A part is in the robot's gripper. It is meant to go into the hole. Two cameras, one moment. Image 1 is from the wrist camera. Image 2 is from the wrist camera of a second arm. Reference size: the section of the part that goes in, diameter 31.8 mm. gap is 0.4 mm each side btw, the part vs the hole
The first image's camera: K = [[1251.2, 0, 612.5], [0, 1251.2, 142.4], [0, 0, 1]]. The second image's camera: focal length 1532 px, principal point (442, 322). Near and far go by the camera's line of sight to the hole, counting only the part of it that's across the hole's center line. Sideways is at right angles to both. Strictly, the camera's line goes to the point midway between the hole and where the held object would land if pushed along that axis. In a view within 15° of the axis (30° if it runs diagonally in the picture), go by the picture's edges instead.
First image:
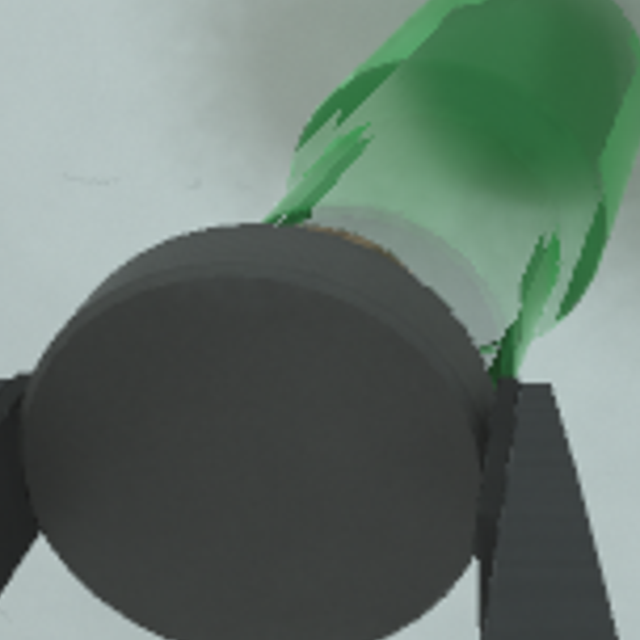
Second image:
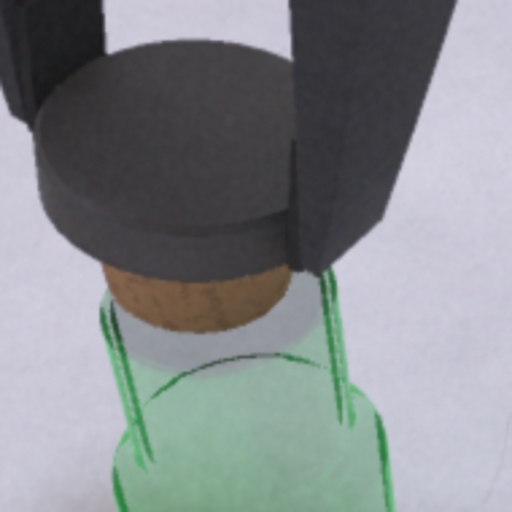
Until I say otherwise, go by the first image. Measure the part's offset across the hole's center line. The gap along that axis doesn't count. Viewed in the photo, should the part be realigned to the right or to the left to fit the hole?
Right
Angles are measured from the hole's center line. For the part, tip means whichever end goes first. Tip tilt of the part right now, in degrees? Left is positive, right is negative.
+6°
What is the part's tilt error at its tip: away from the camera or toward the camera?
The tip is off by 7° away from the camera.
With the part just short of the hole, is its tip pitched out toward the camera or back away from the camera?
Back away from the camera
